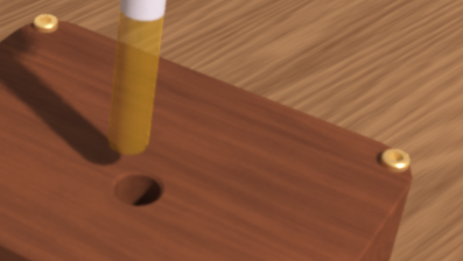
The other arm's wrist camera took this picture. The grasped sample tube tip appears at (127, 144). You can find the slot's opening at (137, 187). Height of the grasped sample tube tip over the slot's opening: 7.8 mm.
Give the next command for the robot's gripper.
Tilt the grasped sample tube's upper end 4.0° left and 3.0° towards the camera, pivoting on its lower end. Move the grasped sample tube 2.2 mm right and 4.7 mm towards the camera. Then guide it straight in.
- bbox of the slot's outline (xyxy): [114, 172, 161, 203]
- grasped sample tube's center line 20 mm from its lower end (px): (136, 60)
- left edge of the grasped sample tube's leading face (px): (109, 142)
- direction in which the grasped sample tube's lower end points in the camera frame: [-0.11, 0.76, 0.65]
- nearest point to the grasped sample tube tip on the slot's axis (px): (138, 159)
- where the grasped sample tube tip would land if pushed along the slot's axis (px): (127, 172)
